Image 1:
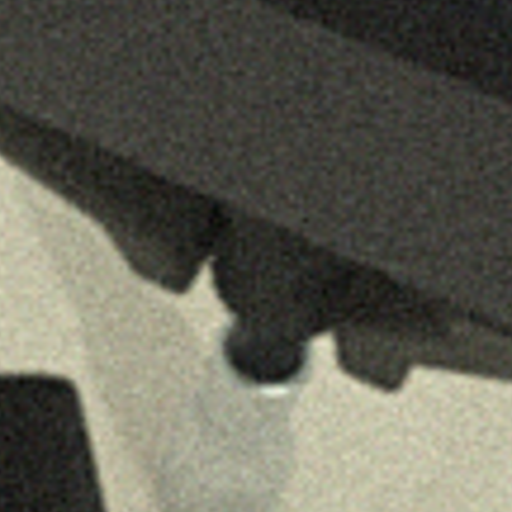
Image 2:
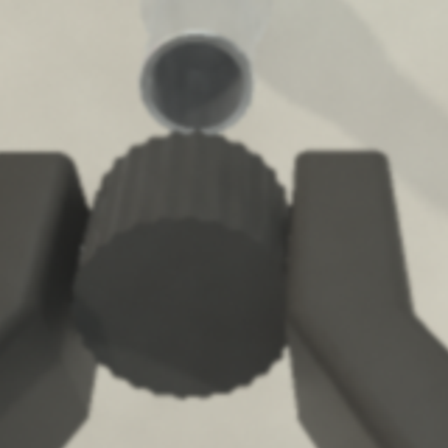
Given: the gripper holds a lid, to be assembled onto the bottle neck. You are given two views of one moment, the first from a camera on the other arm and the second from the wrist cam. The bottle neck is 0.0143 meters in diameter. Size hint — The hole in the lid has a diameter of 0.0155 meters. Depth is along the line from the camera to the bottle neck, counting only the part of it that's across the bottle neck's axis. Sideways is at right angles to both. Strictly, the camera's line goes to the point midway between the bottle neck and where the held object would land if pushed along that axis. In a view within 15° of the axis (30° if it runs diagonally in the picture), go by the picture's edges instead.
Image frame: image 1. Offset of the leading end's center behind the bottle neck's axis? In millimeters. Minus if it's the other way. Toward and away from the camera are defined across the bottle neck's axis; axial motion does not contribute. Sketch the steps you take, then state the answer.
Image 1: leading end at (288, 272), bottle neck at (265, 348)
Image 2: leading end at (191, 219), bottle neck at (196, 86)
Let g be the gap along the axis, d the offset away from image 1's camera, and s the offset to the right in image 1
s ≈ -0.4 mm
In image 1 it looks 10.0 mm out along the axis: 0.51 g + 0.86 d = 10.0
In image 2 it looks 13.4 mm out along the axis: 0.42 g - 0.84 d - 0.35 s = 13.4
Solving: g = 25.1 mm, d = -3.2 mm
So: -3.2
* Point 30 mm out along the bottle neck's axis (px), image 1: (305, 231)
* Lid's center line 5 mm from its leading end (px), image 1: (295, 251)
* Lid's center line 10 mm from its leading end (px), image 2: (187, 276)
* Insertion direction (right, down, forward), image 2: [-0.11, -0.51, 0.85]
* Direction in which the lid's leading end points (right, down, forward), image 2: [-0.11, -0.51, 0.85]
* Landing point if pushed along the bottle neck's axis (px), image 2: (201, 111)
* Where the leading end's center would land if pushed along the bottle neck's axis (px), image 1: (255, 366)

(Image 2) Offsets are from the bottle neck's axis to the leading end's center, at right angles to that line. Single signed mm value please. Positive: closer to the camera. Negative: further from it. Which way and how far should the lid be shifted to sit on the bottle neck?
3.2

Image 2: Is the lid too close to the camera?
No.
